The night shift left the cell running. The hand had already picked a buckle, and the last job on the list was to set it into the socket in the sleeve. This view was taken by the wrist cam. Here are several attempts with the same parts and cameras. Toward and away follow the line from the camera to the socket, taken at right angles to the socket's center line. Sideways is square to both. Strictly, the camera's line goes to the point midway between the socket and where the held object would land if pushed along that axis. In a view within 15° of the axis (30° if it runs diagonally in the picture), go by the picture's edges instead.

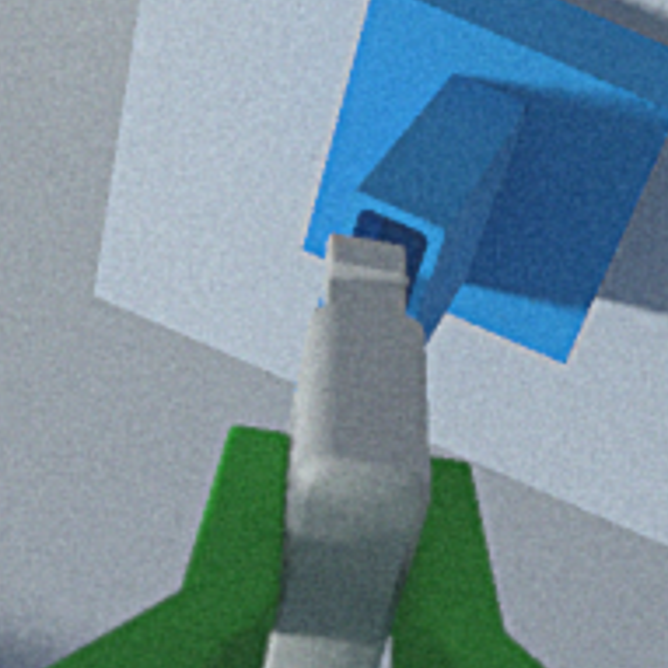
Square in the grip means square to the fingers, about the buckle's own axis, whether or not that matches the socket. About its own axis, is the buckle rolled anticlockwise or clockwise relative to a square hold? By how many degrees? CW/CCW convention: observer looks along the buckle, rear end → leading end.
0.0 deg

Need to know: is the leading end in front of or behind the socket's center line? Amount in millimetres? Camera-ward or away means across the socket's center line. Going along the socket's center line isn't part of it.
in front, 4 mm
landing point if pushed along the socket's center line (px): (375, 291)

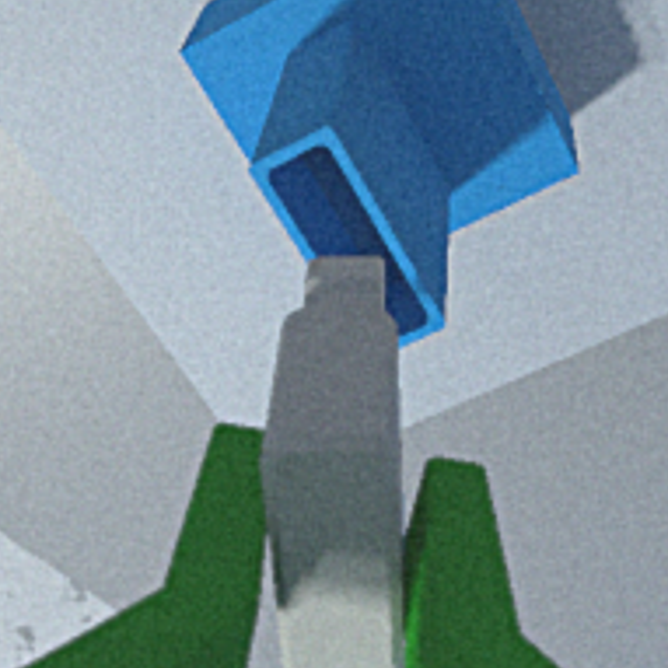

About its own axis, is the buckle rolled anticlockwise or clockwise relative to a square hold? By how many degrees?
anticlockwise, 13.3 deg

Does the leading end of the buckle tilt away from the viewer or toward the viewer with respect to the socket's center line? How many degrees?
away, 1.3 deg

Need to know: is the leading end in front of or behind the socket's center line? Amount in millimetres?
behind, 3 mm
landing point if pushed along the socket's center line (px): (363, 273)

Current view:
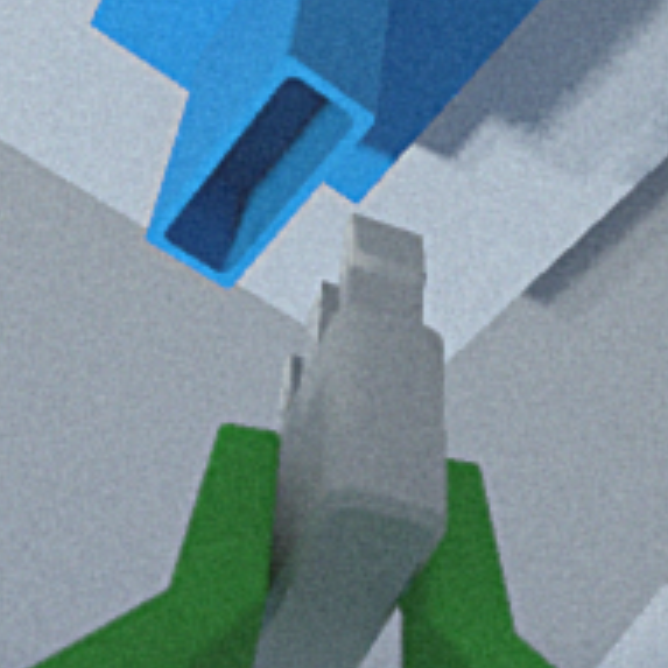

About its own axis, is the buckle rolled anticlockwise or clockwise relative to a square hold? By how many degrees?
clockwise, 9.3 deg

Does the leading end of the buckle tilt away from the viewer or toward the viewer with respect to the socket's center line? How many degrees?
toward, 1.3 deg

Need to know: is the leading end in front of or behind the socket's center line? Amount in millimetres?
behind, 6 mm
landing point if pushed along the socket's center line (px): (357, 249)

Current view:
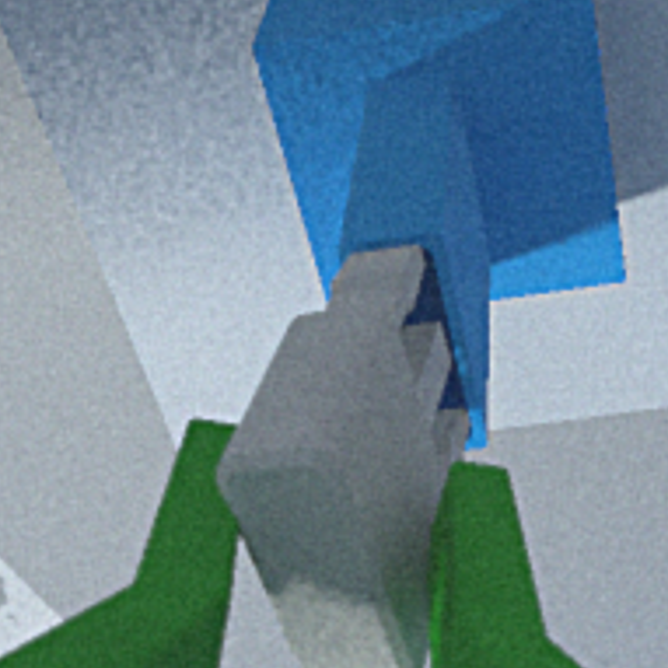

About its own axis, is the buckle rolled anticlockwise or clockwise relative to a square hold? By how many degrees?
anticlockwise, 27.4 deg

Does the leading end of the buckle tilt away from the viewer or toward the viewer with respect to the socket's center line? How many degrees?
away, 0.8 deg

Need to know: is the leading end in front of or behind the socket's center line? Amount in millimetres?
in front, 2 mm
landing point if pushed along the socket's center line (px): (412, 337)

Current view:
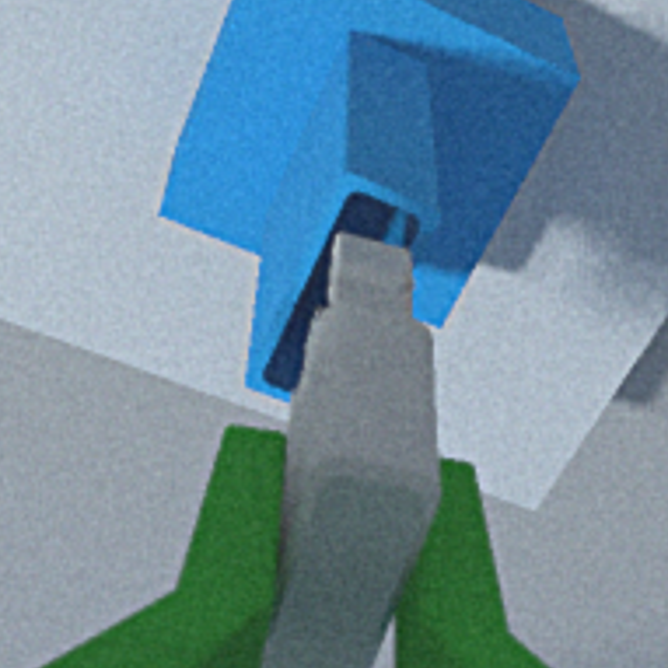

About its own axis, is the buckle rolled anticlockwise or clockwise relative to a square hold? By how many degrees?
clockwise, 4.0 deg

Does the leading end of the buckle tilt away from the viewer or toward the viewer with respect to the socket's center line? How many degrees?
toward, 2.7 deg

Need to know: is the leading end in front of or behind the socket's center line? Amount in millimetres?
behind, 2 mm
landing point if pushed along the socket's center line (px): (347, 320)

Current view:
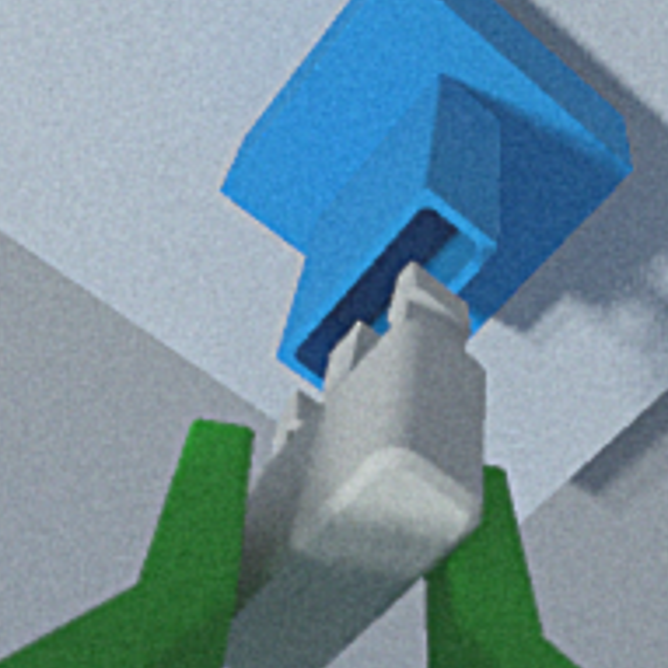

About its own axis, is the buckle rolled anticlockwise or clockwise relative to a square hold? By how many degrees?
clockwise, 26.8 deg

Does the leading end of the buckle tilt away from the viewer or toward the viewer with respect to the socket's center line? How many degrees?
0.0 deg

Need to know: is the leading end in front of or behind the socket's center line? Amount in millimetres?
0 mm
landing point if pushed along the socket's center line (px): (384, 302)

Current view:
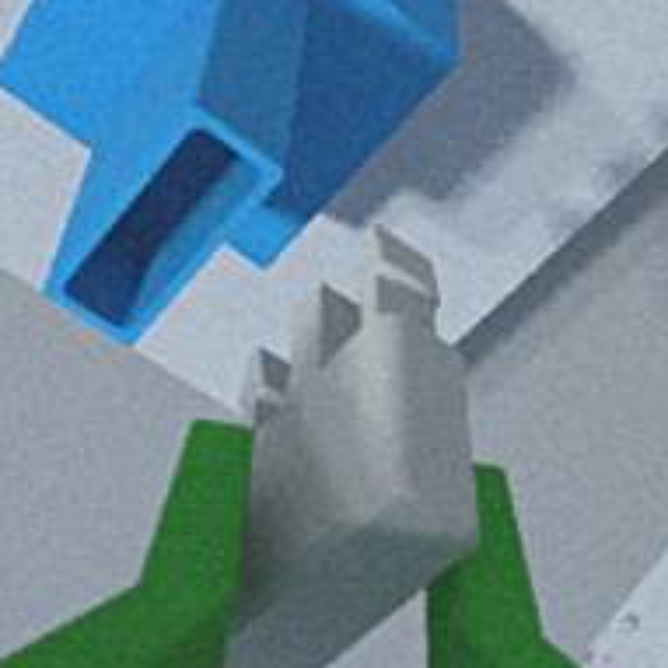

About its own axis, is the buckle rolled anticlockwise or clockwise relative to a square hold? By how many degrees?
clockwise, 27.1 deg

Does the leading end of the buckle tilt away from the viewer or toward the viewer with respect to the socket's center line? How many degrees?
toward, 3.4 deg

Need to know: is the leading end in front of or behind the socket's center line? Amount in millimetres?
behind, 3 mm
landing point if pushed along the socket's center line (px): (337, 298)

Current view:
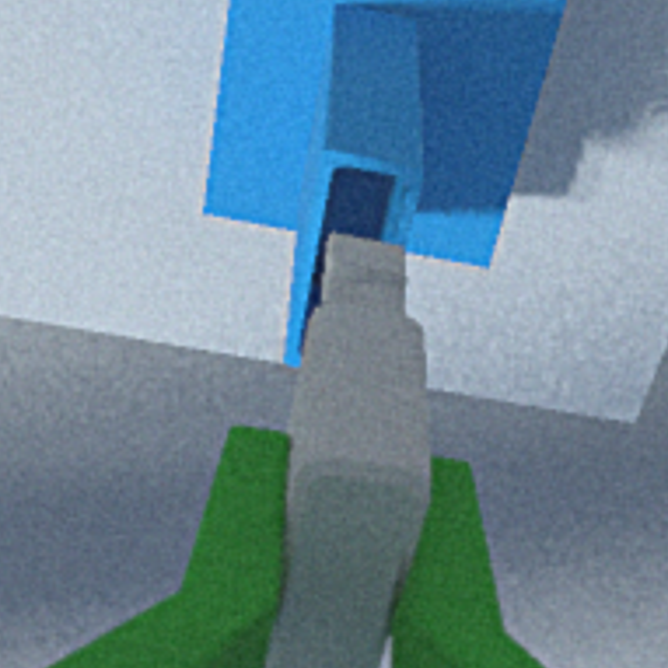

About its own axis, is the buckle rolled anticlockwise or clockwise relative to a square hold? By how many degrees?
0.0 deg

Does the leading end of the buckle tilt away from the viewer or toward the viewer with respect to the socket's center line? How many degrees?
0.0 deg

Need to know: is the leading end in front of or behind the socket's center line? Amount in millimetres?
0 mm
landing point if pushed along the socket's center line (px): (350, 272)
